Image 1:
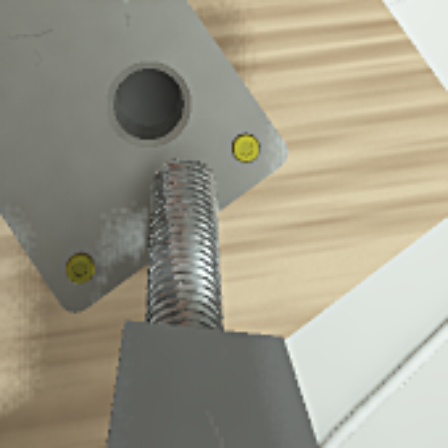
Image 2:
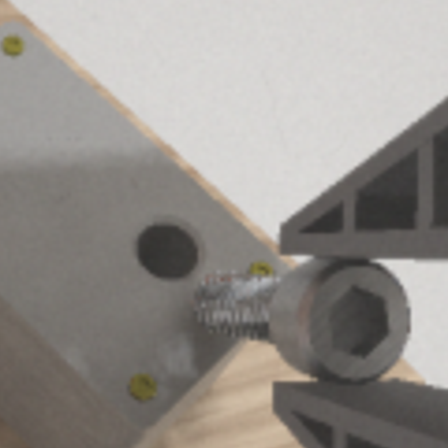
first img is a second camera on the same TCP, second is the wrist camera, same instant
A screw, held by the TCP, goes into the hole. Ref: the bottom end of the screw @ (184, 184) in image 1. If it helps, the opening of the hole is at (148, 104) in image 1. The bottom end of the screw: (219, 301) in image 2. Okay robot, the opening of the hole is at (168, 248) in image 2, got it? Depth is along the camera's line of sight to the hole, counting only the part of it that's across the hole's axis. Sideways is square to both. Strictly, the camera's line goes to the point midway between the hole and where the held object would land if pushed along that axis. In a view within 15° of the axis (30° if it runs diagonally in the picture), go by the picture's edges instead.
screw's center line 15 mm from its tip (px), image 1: (184, 251)
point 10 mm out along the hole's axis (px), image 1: (148, 108)
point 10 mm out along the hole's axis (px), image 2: (184, 218)
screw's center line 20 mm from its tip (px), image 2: (268, 308)
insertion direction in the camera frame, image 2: [-0.28, 0.50, 0.82]
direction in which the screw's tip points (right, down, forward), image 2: [-0.33, 0.03, 0.94]
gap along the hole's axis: 2.2 mm
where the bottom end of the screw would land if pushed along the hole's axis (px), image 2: (215, 307)
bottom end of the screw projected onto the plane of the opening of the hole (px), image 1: (184, 182)
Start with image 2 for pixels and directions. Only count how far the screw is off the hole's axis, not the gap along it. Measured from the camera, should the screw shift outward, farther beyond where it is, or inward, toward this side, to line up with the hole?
Outward
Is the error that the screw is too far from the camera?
No
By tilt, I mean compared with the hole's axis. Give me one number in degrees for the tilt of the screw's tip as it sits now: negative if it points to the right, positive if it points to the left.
+17°
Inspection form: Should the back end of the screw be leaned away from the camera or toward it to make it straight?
The back end should be leaned 23° away from the camera.
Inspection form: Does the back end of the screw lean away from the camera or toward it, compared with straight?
The back end leans 23° toward the camera.
